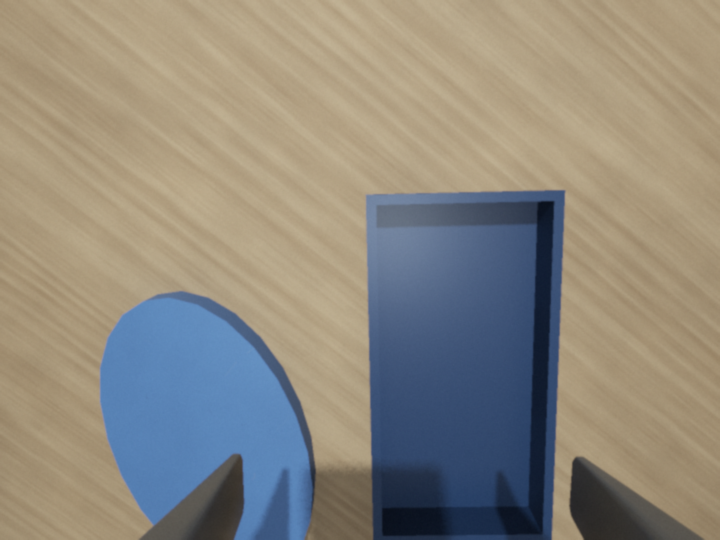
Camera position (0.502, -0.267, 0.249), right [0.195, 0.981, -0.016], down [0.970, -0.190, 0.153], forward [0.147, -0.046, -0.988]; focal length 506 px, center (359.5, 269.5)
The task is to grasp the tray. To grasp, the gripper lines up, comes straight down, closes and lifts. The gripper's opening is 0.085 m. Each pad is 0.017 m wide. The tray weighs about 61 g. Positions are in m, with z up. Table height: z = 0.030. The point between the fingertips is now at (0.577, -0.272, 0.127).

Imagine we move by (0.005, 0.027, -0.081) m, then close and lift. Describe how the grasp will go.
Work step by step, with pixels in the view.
Open fingertips: (356, 372) and (560, 373)
Their height above the table: 0.016 m
Way in: clear.
The fingers overlap it by 0.006 m from their tips.
Width at the pads: 0.075 m
Once gripped, the pads press on it head-on.
Weight: about 61 g
Center of mass: (456, 364), 0.004 m horizontally from the middle of where it's gripped
The pads can hold that.
Answer: It's held firmly, and lifts cleanly.

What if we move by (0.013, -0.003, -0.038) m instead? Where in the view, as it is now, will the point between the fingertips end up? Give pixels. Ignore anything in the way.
(395, 454)

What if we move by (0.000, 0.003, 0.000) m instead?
(418, 480)
